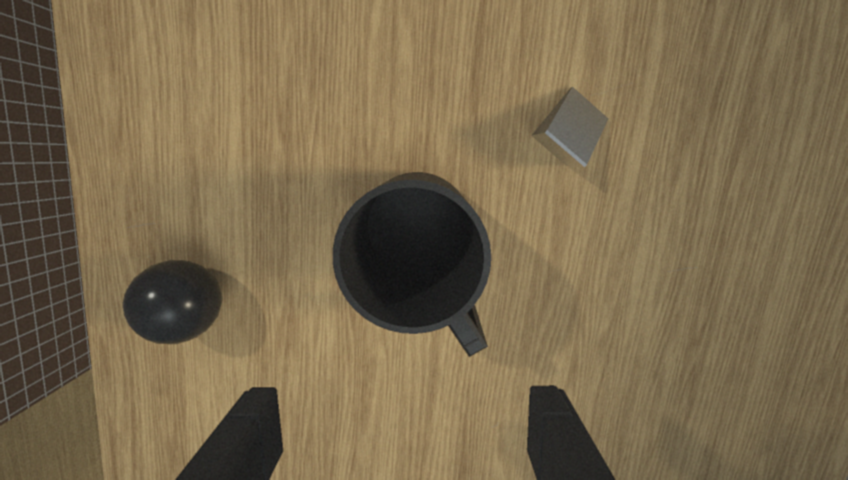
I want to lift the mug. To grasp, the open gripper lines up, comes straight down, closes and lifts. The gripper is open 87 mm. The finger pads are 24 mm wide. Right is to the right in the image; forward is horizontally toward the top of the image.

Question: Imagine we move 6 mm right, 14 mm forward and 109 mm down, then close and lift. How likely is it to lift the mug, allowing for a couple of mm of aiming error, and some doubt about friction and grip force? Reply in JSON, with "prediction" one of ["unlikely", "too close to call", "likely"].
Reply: {"prediction": "too close to call"}
